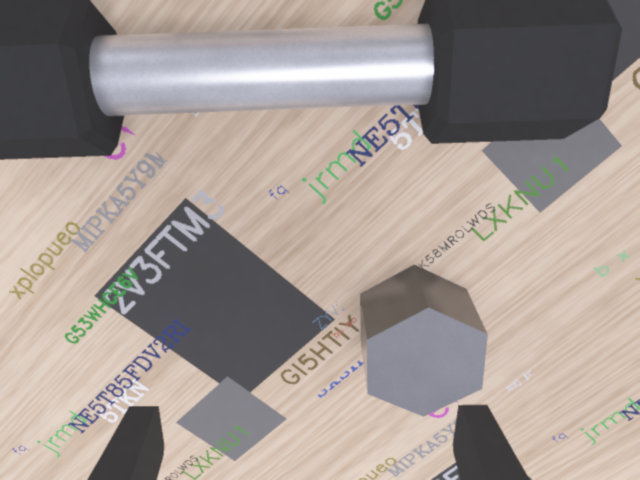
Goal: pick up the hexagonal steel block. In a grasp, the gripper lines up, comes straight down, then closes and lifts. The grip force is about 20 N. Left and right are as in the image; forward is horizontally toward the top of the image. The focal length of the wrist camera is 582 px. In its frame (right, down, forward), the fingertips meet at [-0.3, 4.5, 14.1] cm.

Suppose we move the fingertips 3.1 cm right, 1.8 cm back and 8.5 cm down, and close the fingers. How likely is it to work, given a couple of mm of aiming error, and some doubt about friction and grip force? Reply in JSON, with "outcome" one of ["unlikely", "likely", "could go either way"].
{"outcome": "could go either way"}

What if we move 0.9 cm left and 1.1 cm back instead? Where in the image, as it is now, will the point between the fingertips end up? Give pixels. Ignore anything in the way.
[271, 459]

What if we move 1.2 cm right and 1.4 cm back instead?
[356, 465]
